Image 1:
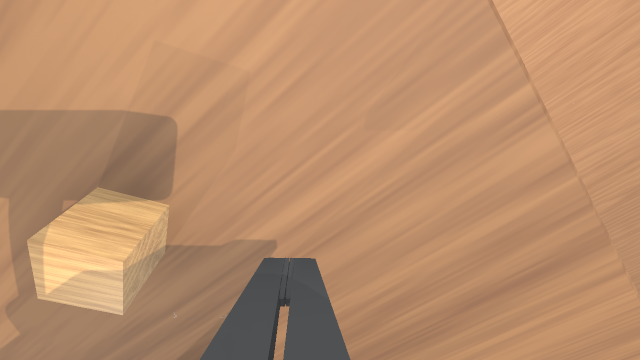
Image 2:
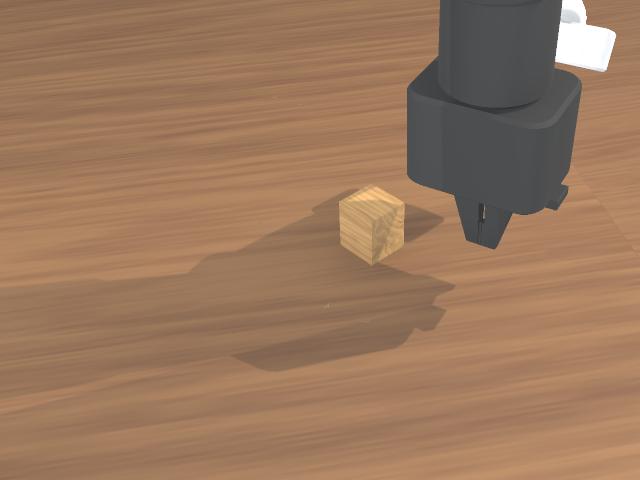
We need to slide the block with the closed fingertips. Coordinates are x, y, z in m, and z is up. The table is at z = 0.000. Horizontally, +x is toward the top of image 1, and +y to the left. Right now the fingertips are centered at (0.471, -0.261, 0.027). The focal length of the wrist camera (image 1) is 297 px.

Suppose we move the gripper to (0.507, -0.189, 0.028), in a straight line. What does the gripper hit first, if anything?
Nothing
